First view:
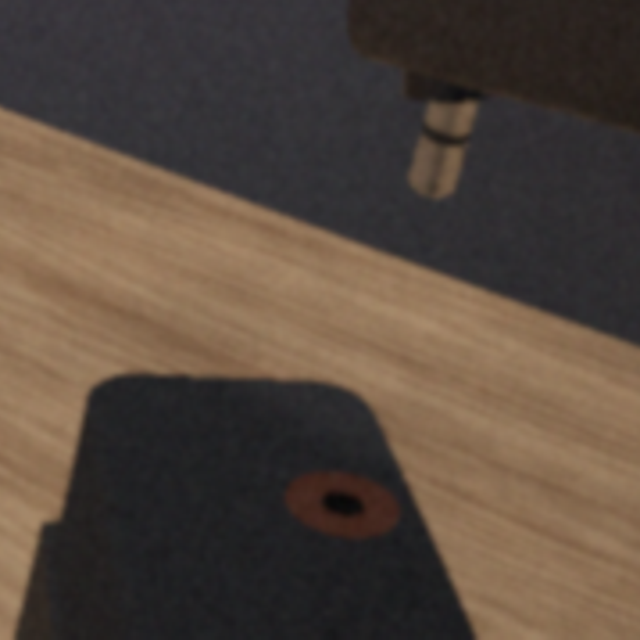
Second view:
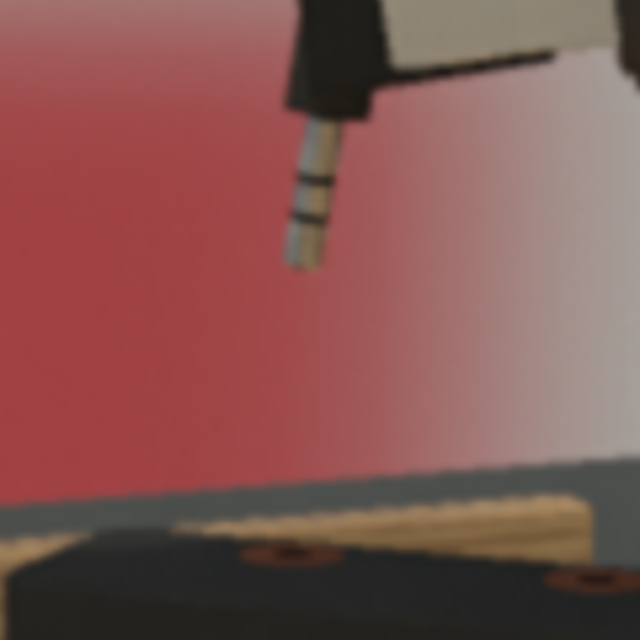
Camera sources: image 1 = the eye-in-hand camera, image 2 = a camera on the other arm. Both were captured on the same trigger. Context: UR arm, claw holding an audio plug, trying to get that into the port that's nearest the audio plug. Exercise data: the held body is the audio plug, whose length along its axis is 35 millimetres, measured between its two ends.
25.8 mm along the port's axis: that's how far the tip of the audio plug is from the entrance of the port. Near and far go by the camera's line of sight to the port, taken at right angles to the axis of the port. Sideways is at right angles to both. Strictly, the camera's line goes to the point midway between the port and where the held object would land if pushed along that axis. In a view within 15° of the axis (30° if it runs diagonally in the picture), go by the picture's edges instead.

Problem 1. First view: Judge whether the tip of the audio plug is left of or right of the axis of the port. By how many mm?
Right, 1 mm
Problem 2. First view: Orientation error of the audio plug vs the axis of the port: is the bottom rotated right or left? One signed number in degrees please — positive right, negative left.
-4
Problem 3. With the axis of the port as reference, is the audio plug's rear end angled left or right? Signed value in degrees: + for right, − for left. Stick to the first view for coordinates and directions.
4
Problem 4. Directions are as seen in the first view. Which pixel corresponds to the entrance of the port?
(342, 504)
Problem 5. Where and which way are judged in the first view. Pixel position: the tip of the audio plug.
(430, 188)
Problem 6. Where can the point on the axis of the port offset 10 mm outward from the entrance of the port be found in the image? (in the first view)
(375, 388)
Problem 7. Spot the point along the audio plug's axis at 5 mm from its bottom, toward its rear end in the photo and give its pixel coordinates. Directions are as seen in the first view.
(447, 125)
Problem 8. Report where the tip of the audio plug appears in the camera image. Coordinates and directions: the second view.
(301, 267)
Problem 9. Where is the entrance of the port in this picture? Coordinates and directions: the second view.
(292, 554)
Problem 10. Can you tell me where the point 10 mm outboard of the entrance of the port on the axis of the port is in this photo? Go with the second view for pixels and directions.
(295, 444)
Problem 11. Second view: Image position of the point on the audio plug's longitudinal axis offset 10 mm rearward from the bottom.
(319, 158)
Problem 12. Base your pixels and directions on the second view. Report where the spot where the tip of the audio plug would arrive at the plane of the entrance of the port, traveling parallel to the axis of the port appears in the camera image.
(295, 553)
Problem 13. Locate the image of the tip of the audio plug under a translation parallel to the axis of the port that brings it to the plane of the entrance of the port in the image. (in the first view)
(349, 504)
